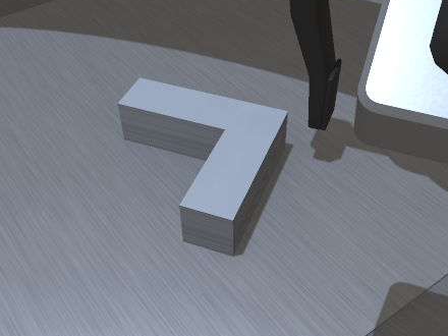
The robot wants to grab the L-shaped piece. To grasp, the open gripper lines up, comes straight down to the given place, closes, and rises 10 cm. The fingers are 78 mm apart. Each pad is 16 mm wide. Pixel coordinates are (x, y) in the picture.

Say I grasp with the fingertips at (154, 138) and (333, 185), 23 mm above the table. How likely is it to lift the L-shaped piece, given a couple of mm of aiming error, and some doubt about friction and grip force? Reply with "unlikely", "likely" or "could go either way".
could go either way
